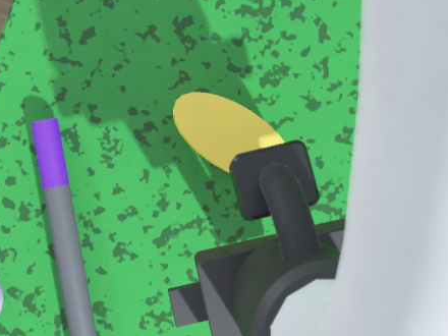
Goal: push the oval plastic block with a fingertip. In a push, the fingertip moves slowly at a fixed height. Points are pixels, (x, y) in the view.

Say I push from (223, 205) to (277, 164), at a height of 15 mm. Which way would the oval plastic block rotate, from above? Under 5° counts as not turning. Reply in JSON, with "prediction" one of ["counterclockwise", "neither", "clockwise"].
{"prediction": "counterclockwise"}
